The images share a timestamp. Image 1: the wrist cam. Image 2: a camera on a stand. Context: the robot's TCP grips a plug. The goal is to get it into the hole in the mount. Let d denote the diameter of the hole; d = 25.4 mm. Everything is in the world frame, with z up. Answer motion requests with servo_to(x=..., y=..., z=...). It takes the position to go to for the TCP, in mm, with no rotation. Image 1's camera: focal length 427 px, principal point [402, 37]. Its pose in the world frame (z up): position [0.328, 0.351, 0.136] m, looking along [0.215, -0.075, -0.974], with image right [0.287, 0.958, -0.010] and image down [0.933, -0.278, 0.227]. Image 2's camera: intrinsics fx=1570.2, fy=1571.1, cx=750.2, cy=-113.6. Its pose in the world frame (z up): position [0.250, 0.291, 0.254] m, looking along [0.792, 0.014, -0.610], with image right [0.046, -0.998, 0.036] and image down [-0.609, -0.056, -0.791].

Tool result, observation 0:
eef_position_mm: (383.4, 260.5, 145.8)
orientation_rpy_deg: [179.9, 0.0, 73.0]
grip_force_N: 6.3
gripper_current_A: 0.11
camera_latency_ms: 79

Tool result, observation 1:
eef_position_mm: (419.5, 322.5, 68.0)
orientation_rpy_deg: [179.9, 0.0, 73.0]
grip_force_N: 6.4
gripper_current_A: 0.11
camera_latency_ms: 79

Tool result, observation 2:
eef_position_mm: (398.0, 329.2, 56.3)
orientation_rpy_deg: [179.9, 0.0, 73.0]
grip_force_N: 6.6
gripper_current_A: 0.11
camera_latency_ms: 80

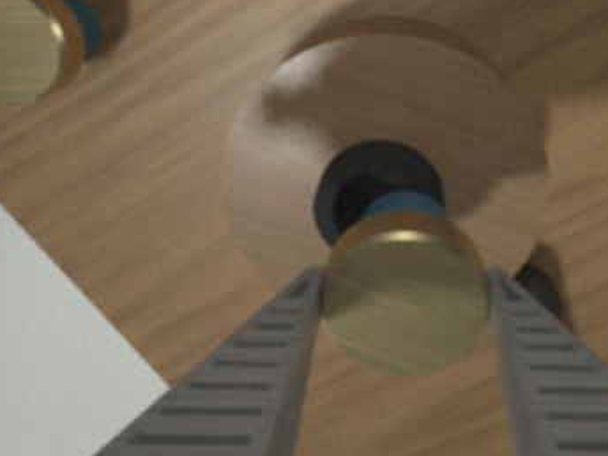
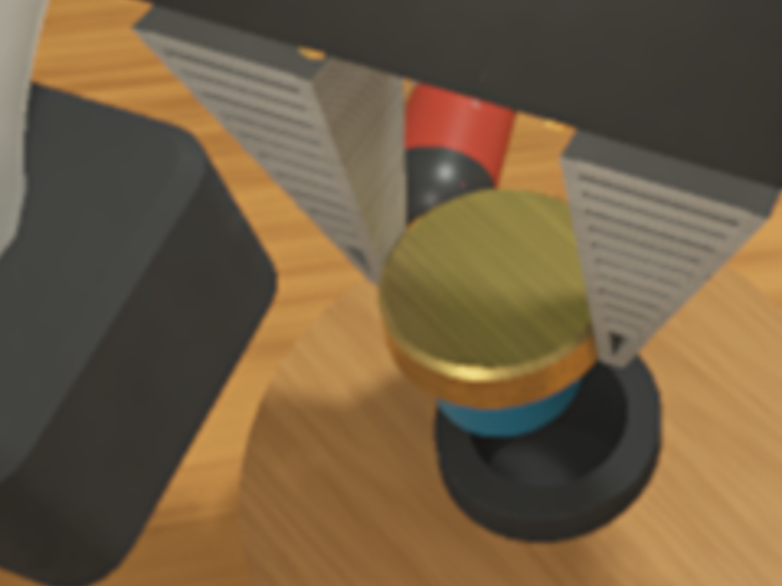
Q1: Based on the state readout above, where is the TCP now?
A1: (398.0, 329.2, 56.3)

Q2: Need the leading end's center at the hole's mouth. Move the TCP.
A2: servo_to(x=395.4, y=322.5, z=49.2)

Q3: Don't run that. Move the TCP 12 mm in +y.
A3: servo_to(x=398.0, y=341.2, z=56.3)

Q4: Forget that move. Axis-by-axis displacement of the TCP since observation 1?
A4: (-21.5, 6.7, -11.7)
